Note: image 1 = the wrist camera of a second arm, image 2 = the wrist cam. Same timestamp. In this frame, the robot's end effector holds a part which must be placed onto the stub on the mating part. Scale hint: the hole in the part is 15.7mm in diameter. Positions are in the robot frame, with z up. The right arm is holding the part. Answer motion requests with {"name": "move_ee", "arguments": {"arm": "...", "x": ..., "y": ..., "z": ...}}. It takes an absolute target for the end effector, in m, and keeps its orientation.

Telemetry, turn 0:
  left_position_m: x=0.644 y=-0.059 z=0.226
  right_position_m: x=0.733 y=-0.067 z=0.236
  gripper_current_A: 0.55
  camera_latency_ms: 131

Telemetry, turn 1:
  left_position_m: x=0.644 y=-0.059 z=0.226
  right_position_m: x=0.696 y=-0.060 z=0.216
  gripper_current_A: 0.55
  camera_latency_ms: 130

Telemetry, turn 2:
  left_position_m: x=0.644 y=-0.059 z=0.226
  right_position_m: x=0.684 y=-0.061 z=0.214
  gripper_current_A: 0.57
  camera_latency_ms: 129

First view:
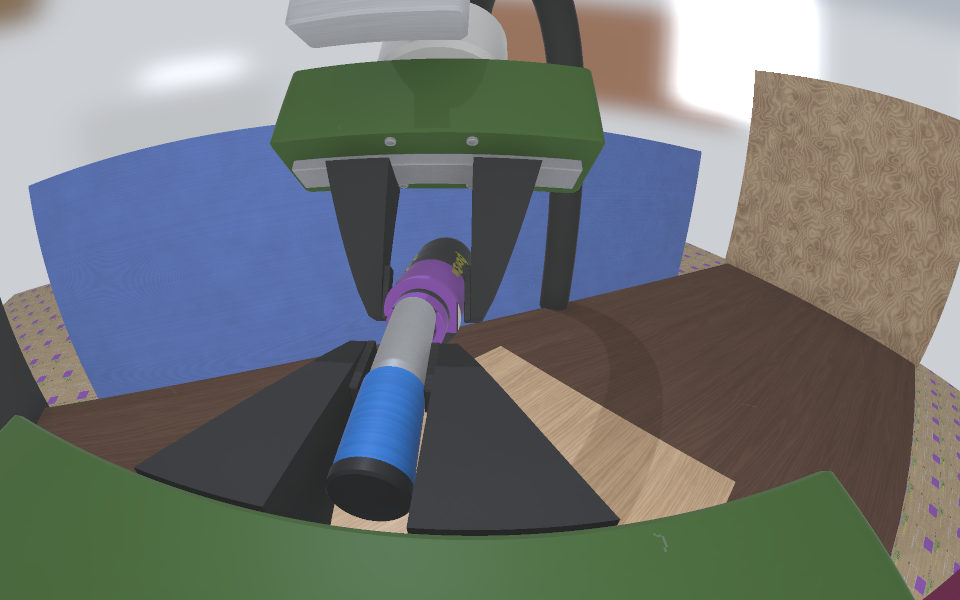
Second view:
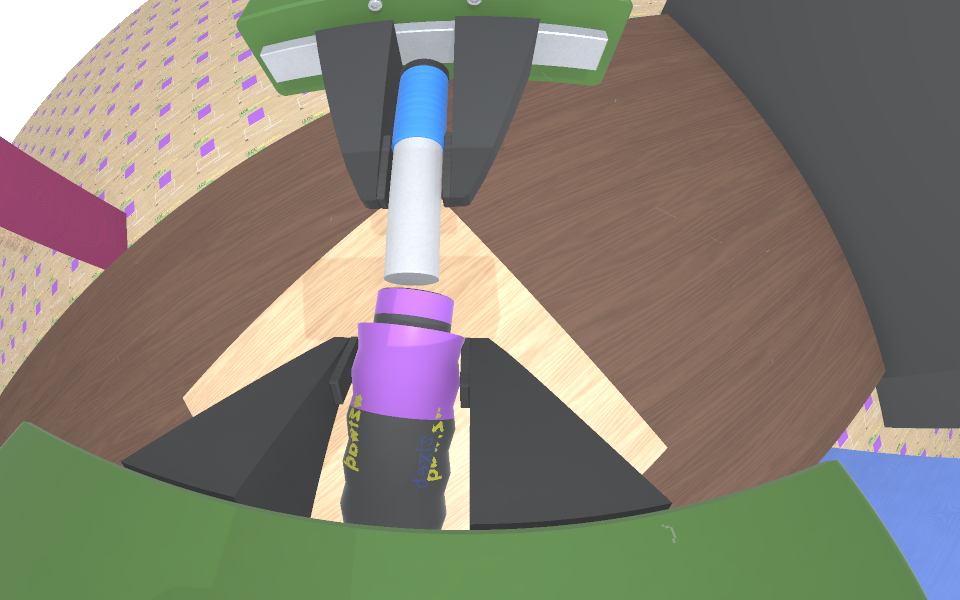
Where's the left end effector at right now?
x=0.644 y=-0.059 z=0.226
